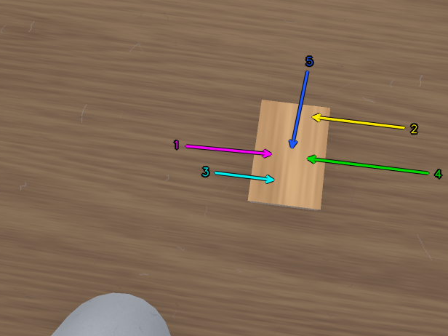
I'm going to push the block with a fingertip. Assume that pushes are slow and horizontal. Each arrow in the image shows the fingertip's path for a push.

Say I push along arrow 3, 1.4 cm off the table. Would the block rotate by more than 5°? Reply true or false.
true
